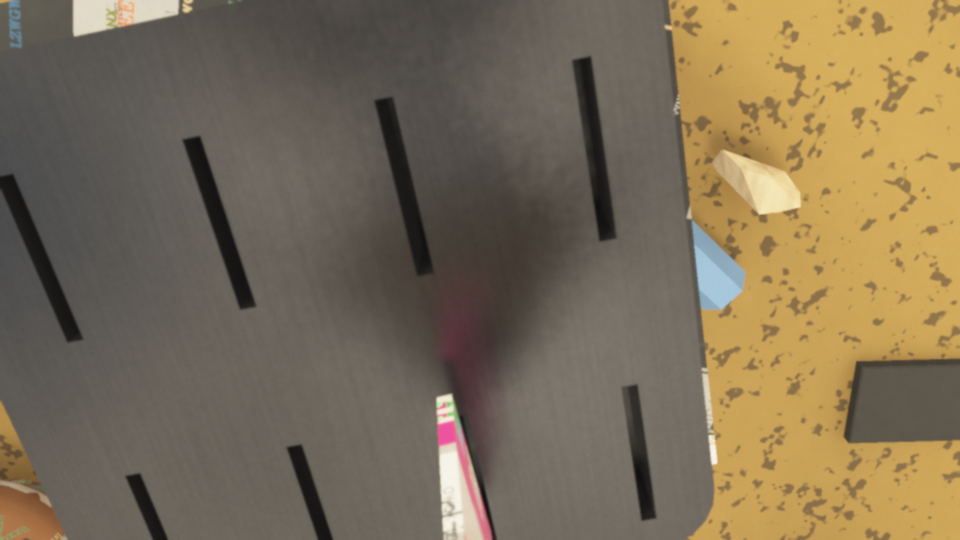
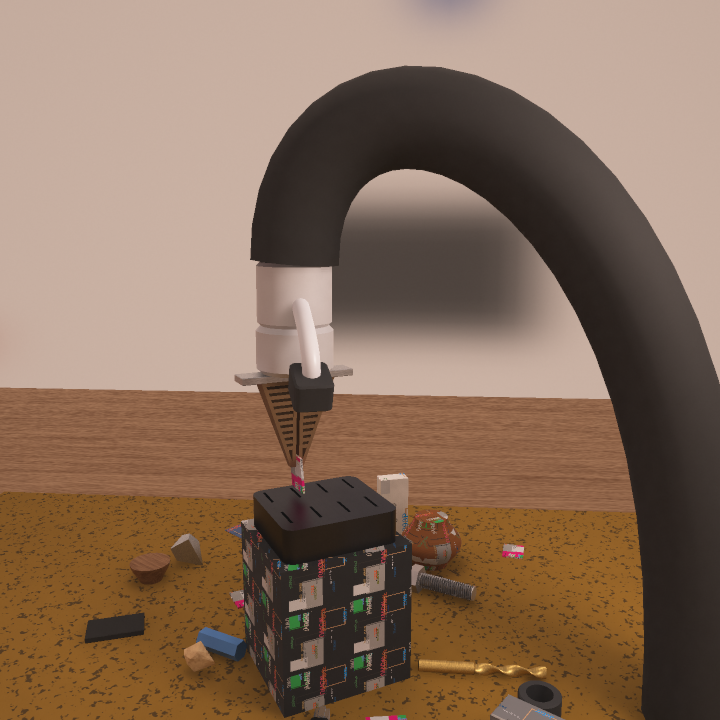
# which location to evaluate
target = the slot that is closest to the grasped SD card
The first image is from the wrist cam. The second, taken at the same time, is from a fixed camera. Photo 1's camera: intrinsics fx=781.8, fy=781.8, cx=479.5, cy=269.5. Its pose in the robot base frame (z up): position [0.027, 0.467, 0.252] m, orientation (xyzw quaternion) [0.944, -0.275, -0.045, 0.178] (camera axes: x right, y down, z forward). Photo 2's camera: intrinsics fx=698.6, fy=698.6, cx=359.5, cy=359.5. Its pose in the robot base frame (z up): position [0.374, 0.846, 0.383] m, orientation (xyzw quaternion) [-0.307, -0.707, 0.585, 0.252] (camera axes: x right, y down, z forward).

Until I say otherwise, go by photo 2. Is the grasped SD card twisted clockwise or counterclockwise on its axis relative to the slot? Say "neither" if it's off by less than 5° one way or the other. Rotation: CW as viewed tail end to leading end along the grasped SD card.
neither

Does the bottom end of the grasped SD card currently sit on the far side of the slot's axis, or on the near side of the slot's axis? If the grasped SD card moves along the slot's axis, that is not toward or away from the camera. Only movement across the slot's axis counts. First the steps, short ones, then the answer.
Photo 2: leading end at (298, 489), slot at (295, 492)
Photo 1: leading end at (464, 466), slot at (475, 483)
Let g be the gap along the axis, d the offset away from photo 2's camera, and s the offset to the right in photo 2
s ≈ 2.7 mm
In photo 2 it looks 2.6 mm out along the axis: 0.93 g + 0.37 d = 2.6
In photo 1 it looks -2.4 mm out along the axis: 0.59 g + 0.79 d - 0.13 s = -2.4
Solving: g = 5.4 mm, d = -6.7 mm
Answer: near side
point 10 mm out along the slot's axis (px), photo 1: (476, 527)
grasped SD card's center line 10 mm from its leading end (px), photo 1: (469, 511)
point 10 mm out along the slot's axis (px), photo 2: (295, 481)
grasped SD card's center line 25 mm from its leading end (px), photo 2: (296, 462)
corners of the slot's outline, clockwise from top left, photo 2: (289, 488), (292, 487), (301, 497), (299, 497)
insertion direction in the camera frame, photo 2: [0.00, 0.98, 0.19]
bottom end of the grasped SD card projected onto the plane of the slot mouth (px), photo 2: (298, 495)
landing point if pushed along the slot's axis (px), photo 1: (464, 444)
